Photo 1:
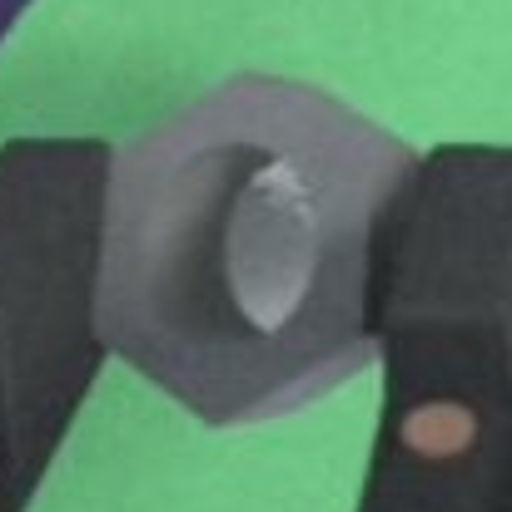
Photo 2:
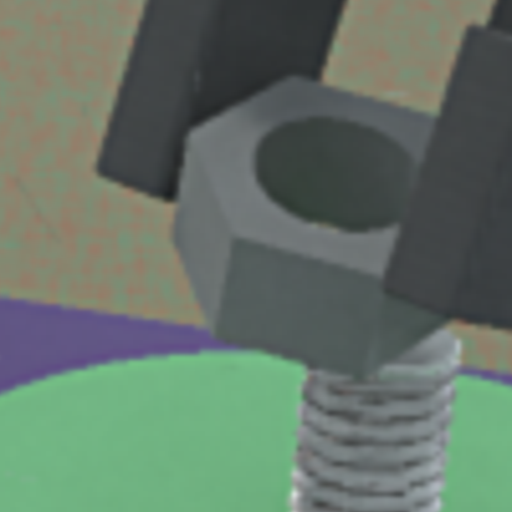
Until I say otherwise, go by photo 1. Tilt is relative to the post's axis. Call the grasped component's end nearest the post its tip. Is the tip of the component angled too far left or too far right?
Too far right
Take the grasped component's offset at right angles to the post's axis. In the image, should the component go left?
Yes
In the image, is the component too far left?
No
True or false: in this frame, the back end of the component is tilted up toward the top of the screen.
True
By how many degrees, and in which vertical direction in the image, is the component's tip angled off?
12° down
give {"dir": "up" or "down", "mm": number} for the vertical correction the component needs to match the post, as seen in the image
{"dir": "down", "mm": 4.4}
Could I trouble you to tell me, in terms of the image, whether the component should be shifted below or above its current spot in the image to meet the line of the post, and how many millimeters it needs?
Below, 4.4 mm
